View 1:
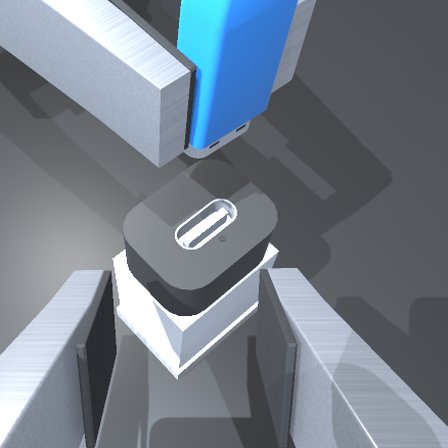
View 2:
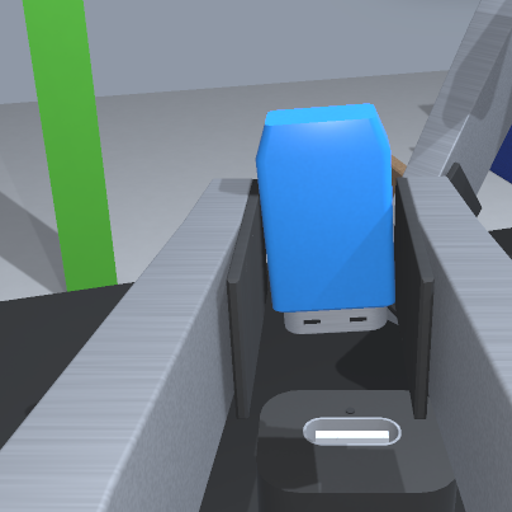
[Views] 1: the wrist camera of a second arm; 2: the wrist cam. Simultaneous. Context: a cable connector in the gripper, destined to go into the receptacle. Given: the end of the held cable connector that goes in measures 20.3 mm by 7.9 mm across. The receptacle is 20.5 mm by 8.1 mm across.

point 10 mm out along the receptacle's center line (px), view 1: [209, 204]
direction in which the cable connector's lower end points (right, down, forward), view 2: [0.08, 0.90, 0.42]

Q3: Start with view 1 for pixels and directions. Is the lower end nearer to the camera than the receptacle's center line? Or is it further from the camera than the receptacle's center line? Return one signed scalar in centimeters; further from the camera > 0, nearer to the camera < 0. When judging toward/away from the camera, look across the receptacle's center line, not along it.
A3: 0.6

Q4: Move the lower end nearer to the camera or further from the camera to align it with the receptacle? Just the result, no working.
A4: nearer

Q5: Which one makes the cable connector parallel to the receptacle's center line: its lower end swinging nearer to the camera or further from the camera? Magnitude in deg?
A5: 4 deg further

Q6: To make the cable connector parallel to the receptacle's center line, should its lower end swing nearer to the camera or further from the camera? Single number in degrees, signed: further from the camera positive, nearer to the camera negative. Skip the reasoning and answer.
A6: 4
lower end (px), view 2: [335, 322]
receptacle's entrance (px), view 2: [352, 431]
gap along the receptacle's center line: 3.1 cm
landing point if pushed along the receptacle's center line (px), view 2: [333, 446]
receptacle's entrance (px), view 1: [206, 223]
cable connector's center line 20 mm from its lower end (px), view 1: [228, 67]
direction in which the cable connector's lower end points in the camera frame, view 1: [-0.06, 0.45, 0.89]

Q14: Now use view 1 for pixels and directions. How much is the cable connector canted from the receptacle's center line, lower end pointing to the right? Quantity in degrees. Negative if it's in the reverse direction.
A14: -2

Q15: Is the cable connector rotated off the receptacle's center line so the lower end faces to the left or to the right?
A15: left
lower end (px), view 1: [215, 135]
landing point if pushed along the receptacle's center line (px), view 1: [205, 205]
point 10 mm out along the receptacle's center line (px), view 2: [353, 394]

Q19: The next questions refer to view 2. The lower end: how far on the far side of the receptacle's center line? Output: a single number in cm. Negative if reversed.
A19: -0.5

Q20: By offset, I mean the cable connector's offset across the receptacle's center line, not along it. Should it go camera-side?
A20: No.
